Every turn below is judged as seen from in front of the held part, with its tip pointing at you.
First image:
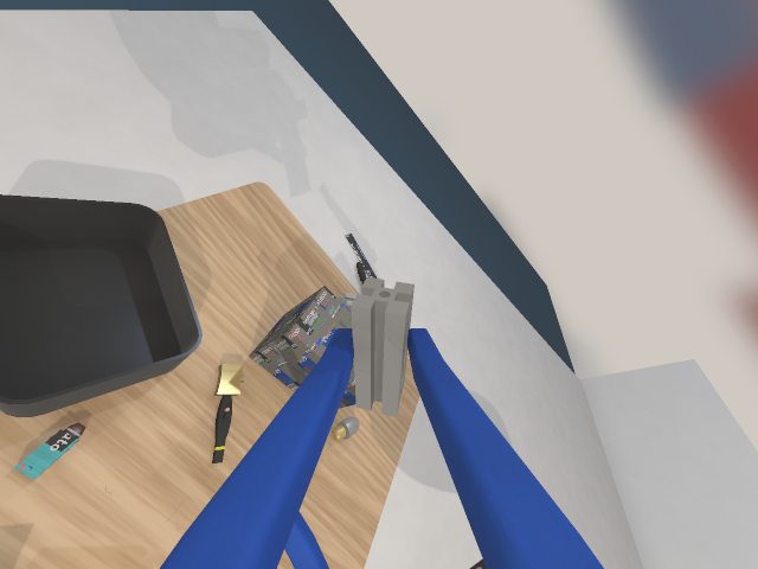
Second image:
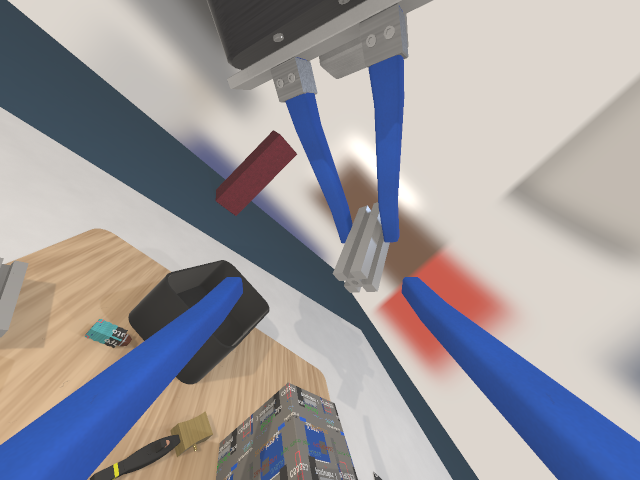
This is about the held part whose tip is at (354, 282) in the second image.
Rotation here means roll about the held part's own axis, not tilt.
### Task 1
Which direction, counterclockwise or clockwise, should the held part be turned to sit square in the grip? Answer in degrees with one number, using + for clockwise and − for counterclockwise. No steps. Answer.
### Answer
14

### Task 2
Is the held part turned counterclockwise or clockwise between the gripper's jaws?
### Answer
Counterclockwise
